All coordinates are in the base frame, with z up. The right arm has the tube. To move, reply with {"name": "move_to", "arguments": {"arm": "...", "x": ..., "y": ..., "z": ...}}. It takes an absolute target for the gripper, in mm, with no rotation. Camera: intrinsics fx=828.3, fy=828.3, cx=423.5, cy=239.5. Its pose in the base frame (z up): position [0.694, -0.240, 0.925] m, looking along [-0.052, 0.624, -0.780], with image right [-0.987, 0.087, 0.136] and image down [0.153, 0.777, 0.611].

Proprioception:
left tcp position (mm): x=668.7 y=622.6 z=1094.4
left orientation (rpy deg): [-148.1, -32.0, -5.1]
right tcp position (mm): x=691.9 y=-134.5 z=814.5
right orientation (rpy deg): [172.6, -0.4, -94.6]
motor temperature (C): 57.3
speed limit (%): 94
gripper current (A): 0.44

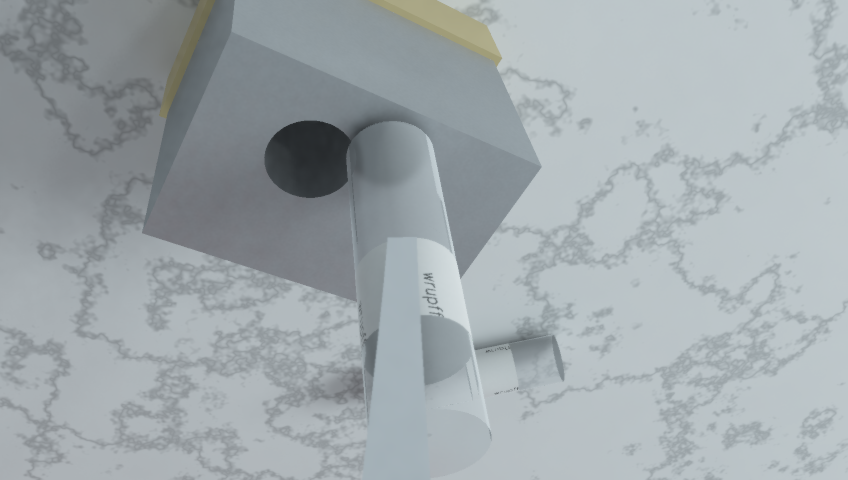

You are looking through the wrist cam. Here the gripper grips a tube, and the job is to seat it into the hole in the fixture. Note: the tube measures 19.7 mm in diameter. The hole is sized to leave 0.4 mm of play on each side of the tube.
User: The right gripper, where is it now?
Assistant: x=691.9 y=-134.5 z=814.5
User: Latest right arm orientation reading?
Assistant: [172.6, -0.4, -94.6]
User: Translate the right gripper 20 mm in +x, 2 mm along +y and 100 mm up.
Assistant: {"name": "move_to", "arguments": {"arm": "right", "x": 711.9, "y": -132.5, "z": 914.5}}
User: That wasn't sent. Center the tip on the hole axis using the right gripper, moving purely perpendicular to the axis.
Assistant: {"name": "move_to", "arguments": {"arm": "right", "x": 709.6, "y": -135.4, "z": 814.5}}
